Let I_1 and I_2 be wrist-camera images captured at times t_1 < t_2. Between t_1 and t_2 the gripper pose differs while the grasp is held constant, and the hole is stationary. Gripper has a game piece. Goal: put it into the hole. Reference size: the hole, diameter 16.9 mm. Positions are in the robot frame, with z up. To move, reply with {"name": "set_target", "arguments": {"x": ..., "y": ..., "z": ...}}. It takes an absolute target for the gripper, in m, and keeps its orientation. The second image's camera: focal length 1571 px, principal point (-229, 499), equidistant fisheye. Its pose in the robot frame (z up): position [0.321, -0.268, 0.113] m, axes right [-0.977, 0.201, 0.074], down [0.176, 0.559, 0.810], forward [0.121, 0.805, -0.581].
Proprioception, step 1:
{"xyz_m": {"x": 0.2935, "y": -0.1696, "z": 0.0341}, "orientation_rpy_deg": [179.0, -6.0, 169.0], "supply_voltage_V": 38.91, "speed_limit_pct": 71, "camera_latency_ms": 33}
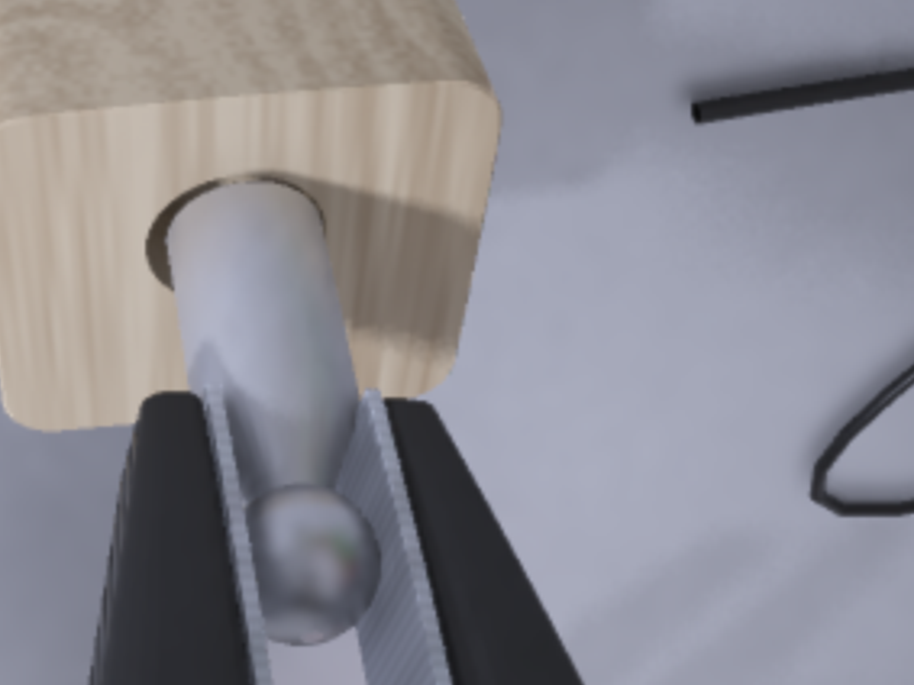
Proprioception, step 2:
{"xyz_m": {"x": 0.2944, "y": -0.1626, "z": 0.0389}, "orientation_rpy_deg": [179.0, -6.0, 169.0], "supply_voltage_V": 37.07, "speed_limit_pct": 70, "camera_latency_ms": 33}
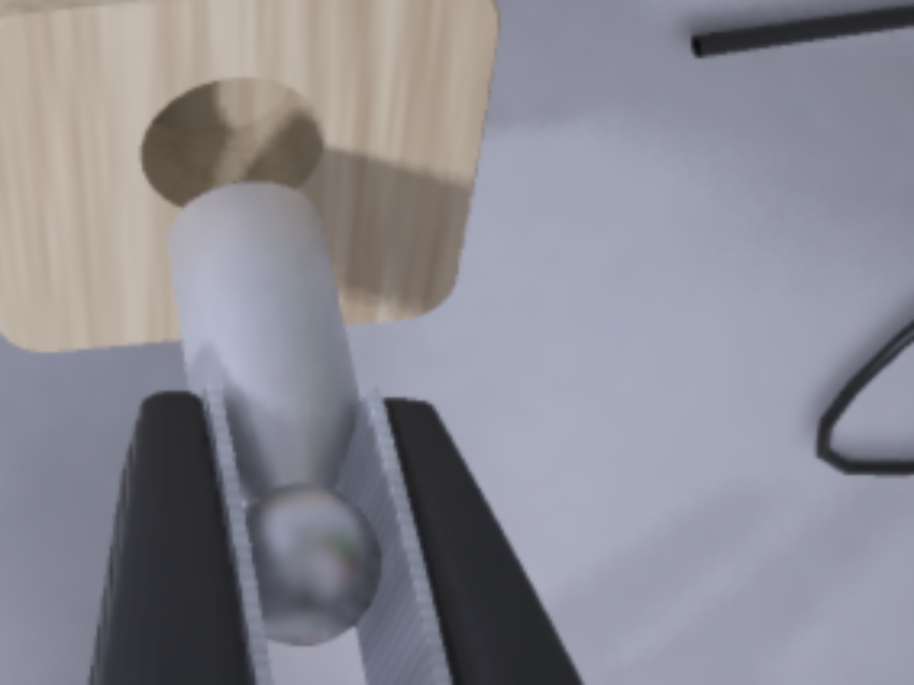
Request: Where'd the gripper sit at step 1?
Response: {"x": 0.2935, "y": -0.1696, "z": 0.0341}
